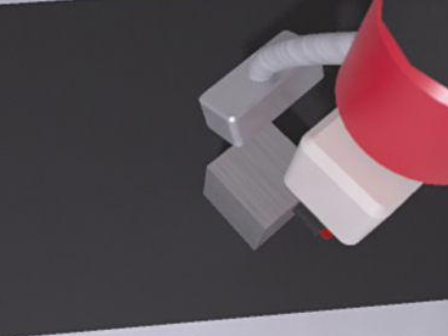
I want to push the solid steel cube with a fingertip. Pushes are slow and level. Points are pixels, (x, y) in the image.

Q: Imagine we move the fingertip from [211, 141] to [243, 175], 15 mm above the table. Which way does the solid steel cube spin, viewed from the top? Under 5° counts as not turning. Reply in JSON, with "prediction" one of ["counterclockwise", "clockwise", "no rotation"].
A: {"prediction": "no rotation"}
